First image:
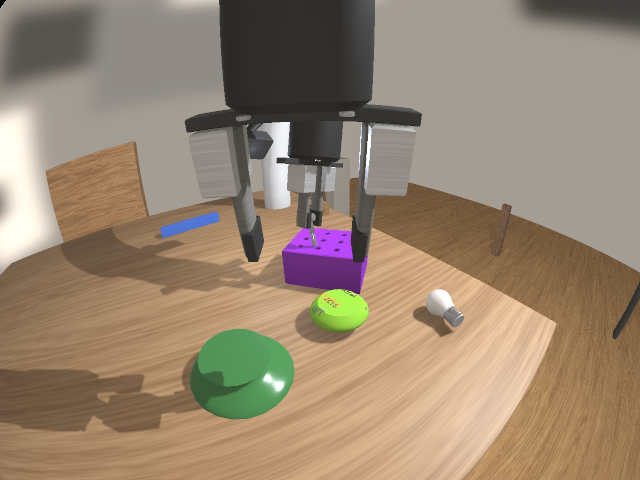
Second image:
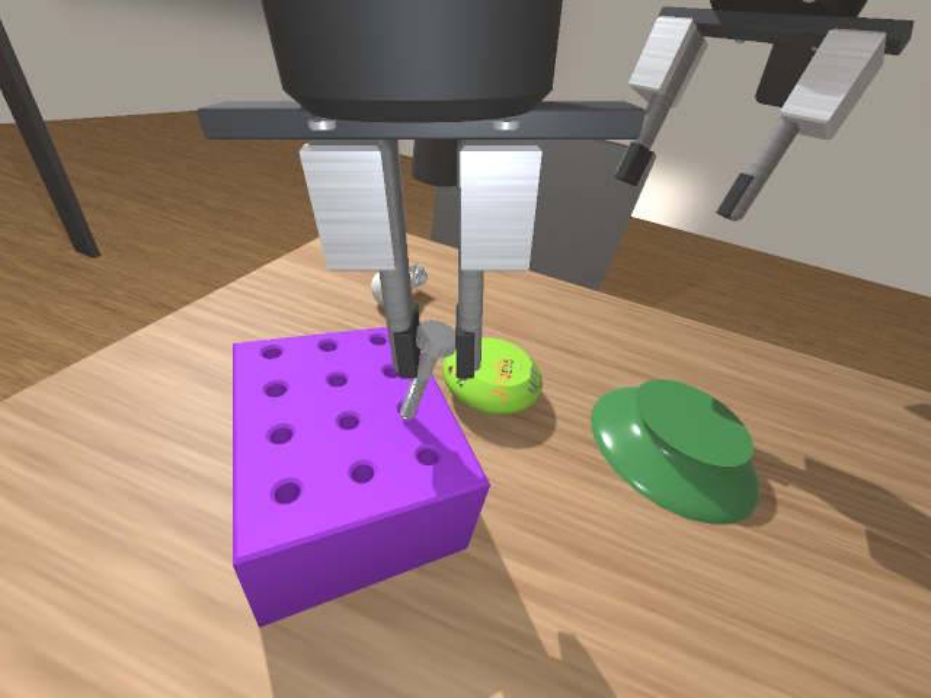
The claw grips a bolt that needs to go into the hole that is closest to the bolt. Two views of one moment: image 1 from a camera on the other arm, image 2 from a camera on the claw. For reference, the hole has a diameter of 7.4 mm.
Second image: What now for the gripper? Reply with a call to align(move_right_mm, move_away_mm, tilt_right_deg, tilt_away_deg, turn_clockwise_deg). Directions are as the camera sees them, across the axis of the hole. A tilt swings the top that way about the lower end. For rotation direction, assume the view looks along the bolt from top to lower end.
align(0.3, 4.9, -10, 1, 0)
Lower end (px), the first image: (314, 245)
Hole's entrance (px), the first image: (317, 247)
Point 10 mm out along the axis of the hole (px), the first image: (317, 240)
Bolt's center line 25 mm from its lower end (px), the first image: (311, 227)
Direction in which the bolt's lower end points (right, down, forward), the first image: [0.14, 0.83, 0.55]
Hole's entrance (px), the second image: (408, 408)
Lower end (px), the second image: (406, 413)
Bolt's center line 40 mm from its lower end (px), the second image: (438, 336)
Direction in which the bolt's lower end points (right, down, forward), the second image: [-0.34, 0.74, 0.58]
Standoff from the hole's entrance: 2.1 mm
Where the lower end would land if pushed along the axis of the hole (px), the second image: (406, 417)
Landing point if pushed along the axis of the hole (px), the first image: (314, 246)
